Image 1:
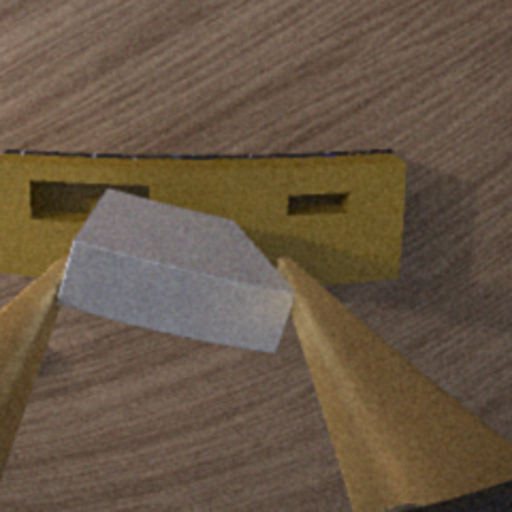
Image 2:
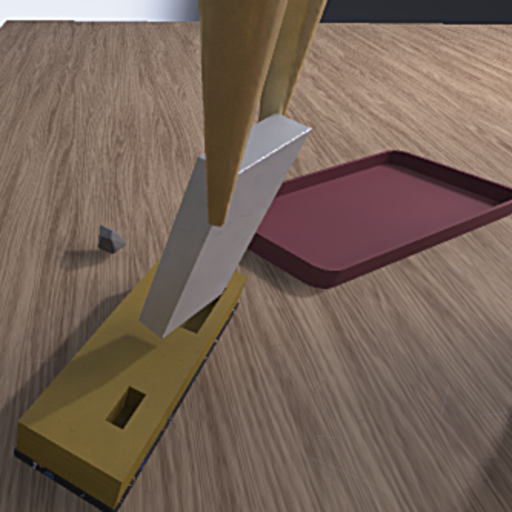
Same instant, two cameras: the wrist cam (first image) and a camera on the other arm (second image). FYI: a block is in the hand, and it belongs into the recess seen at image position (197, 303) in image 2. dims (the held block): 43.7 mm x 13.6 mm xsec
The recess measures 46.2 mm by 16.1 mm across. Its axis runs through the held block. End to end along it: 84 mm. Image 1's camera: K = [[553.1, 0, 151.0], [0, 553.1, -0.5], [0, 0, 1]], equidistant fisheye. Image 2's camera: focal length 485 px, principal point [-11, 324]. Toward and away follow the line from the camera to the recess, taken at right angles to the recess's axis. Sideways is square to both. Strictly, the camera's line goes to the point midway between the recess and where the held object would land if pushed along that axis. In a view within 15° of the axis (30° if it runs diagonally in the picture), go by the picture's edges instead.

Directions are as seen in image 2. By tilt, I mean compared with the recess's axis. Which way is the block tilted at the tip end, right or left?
Left
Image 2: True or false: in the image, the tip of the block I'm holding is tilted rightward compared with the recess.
False
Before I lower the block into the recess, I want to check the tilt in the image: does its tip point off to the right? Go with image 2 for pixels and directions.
No
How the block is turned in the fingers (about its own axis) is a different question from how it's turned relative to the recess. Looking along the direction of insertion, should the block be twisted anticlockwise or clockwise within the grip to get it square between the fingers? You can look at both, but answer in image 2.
anticlockwise
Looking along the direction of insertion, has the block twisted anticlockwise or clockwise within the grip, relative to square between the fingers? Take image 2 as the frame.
clockwise
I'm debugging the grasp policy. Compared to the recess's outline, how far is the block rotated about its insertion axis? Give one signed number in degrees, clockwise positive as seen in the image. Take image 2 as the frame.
15°
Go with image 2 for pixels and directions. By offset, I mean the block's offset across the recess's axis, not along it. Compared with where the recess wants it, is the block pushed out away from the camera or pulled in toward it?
Pulled in
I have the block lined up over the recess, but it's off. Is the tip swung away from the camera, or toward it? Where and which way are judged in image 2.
Away from the camera.
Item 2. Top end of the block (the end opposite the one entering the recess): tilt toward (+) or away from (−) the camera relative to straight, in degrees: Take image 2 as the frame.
9°
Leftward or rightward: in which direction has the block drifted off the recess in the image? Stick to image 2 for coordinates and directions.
Leftward
